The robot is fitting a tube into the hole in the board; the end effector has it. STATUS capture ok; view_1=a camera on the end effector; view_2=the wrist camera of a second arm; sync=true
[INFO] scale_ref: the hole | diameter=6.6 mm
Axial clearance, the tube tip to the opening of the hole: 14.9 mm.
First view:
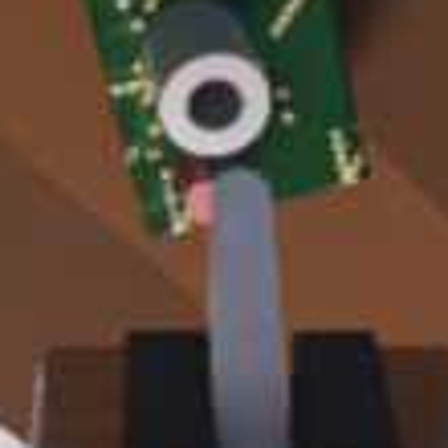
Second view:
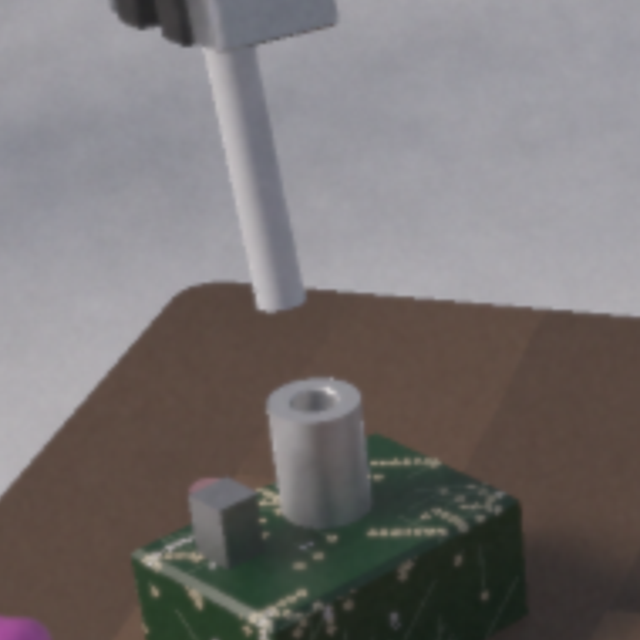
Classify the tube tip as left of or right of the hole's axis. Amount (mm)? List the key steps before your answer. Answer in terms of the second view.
Tip at x=281, y=302, hole at x=313, y=400
Gap along the axis ≈ 14.9 mm
Pushed straight in, it lands at x=295, y=406
Its miss has a component of 19.3 px left
Scale that way ≈ 7.51 px/mm
Offset = 19.3 / 7.51 = 2.6 mm
So: 2.6 mm left
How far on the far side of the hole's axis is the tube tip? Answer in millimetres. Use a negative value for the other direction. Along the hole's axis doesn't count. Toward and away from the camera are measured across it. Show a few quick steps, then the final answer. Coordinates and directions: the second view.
The second view: tip at x=281, y=302, hole at x=313, y=400
The first view: tip at x=239, y=196, hole at x=215, y=105
Let g be the gap along the axis, d the offset away from the second view's camera, and s the offset to the right in the second view
s ≈ -2.6 mm
In the second view it looks 12.8 mm out along the axis: 0.89 g + 0.46 d = 12.8
In the first view it looks 9.5 mm out along the axis: 0.48 g - 0.6 d - 0.64 s = 9.5
Solving: g = 15.0 mm, d = -1.1 mm
So: -1.1
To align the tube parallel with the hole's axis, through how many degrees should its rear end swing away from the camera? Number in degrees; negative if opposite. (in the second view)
-8
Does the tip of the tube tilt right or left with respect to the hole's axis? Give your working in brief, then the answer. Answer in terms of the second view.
Tip at x=281, y=302
30 mm back along its center line: x=233, y=67
If it were straight, that would be at x=252, y=75
The difference has a component of 18.0 px left
At about 8.2 px/mm, that's 18.0 / 8.2 = 2.2 mm
Its rear end leans asin(2.2 / 30) = 4° that way, so its tip points right
So: Right
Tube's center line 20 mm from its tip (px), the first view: x=245, y=311
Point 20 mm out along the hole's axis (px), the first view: x=249, y=197
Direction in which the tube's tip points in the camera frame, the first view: [0.03, -0.30, 0.95]
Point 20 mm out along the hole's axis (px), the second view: x=296, y=260
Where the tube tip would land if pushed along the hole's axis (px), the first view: x=215, y=128
